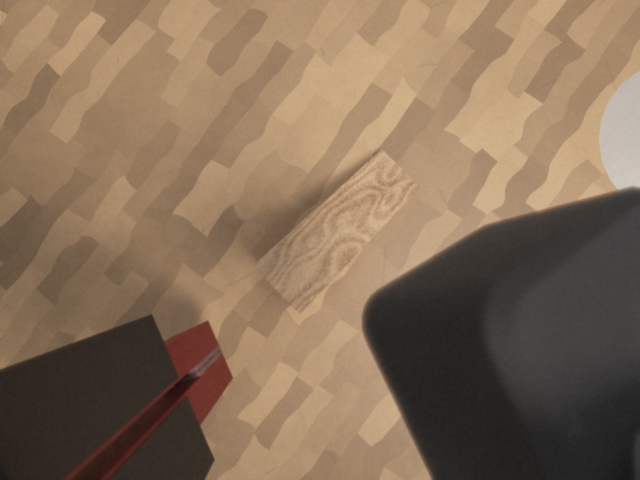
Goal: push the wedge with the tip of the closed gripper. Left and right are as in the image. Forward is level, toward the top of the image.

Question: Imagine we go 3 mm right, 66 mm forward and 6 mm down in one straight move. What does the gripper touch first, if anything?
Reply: Nothing
